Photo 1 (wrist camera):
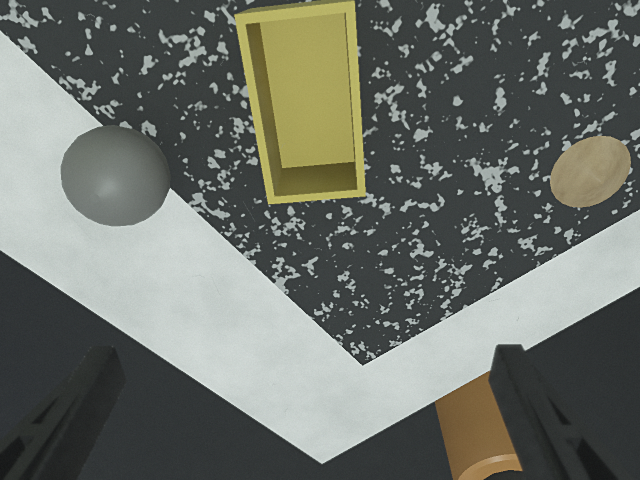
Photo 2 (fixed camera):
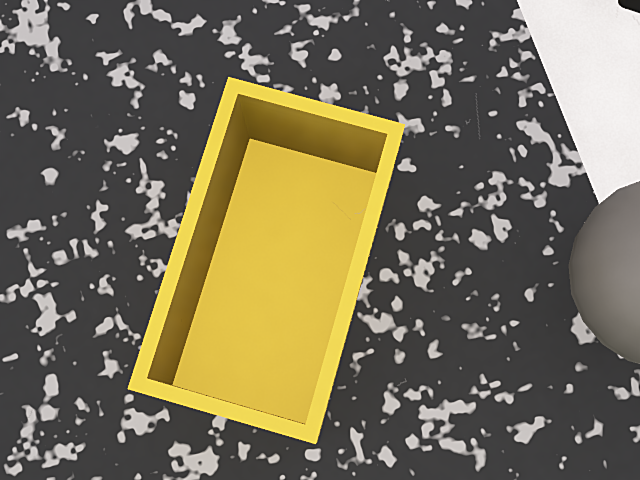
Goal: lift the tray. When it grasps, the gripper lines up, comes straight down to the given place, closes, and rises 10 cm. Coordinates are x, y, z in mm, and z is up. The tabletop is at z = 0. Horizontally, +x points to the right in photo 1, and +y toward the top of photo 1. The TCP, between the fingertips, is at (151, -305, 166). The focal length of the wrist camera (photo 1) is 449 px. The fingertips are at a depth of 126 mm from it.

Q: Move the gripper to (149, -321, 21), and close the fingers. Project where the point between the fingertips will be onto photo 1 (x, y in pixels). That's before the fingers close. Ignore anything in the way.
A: (315, 197)

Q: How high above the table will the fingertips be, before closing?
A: 21 mm

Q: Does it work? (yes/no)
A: no

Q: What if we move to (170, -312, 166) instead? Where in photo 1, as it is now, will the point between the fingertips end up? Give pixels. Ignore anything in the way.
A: (369, 382)
